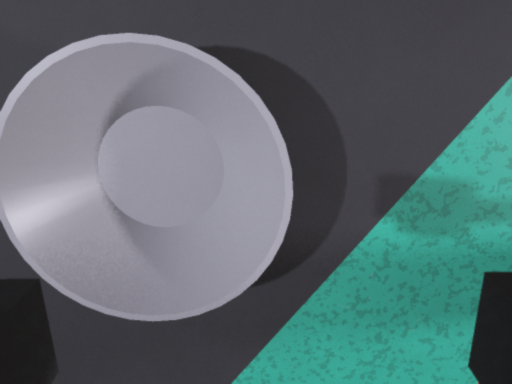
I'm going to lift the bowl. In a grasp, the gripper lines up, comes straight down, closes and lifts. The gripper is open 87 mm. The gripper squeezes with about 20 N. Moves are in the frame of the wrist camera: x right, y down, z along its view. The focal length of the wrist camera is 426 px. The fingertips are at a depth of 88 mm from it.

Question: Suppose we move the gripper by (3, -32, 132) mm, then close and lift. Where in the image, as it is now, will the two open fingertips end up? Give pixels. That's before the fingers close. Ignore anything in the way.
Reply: (180, 182) and (348, 179)

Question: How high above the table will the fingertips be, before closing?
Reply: 21 mm

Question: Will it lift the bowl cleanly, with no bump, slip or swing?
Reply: No

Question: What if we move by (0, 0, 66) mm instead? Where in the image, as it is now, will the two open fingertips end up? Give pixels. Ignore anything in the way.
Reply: (138, 267) and (380, 264)
